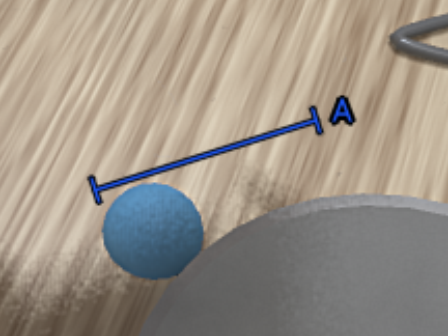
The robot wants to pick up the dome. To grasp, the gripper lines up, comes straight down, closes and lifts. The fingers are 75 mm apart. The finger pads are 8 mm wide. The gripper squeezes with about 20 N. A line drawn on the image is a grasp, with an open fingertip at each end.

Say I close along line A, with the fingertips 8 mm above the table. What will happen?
A finger catches its edge, and pushes it aside.
